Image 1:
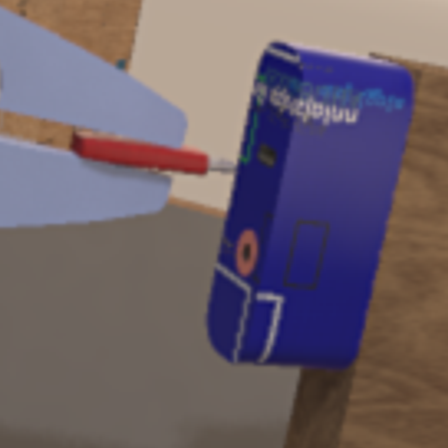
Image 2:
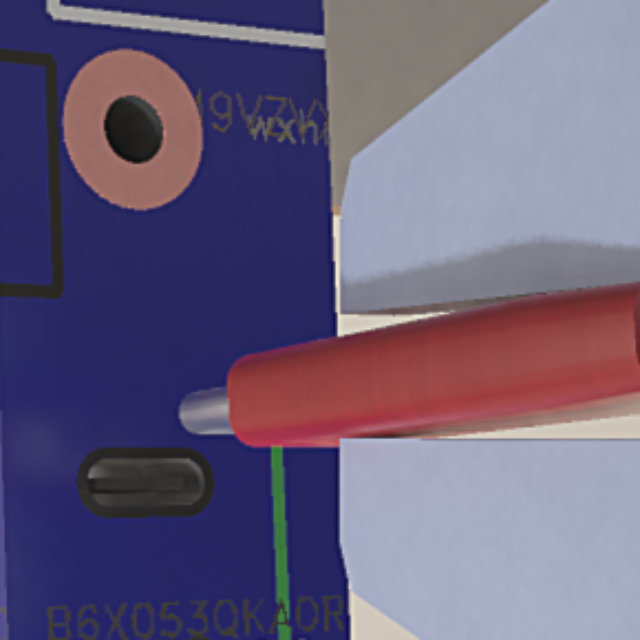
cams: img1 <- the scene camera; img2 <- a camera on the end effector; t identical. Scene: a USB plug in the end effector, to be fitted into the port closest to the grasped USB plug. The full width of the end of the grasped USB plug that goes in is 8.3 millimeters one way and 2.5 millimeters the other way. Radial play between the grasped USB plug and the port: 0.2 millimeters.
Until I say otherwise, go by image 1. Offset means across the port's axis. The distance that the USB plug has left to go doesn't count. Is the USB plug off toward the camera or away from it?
away
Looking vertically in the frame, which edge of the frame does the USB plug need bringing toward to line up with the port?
The top edge
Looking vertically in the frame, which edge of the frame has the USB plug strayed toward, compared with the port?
The bottom edge
